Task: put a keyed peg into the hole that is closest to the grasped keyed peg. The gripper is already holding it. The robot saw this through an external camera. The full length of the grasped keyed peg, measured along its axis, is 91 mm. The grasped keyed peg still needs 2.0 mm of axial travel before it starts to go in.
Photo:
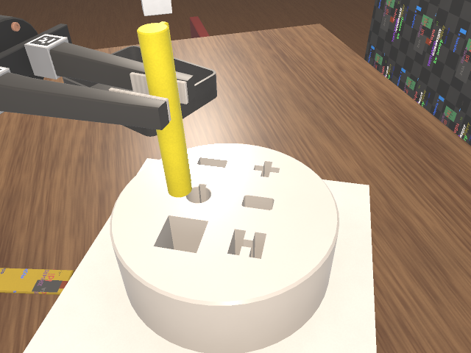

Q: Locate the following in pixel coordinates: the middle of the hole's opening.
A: [198, 194]
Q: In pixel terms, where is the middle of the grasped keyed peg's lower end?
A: [180, 190]
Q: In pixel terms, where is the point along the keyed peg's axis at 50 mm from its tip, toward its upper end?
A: [166, 112]
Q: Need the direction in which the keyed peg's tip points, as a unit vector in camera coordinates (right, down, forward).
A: [0.05, 0.79, 0.62]
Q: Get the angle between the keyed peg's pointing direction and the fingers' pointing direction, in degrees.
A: 88 deg
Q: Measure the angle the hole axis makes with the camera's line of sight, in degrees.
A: 49 deg
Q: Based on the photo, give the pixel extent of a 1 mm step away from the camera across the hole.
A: 1.2
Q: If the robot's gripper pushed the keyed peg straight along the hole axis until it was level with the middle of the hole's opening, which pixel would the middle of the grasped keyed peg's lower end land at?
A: [180, 192]
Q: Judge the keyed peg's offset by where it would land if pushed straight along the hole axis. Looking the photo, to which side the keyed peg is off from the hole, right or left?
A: Left
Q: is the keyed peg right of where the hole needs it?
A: no
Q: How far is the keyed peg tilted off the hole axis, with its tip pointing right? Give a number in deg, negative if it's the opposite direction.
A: 2
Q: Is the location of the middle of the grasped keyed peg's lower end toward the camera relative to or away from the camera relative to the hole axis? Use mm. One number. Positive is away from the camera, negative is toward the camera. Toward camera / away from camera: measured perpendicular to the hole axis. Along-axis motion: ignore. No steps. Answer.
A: 3.1
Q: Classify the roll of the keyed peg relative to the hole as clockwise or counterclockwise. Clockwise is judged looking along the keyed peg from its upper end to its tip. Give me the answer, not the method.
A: Clockwise
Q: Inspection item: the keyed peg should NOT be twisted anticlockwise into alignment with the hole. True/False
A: False
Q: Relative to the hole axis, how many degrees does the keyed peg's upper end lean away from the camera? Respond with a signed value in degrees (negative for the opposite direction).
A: 1
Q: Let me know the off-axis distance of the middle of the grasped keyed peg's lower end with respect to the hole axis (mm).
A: 10.4 mm
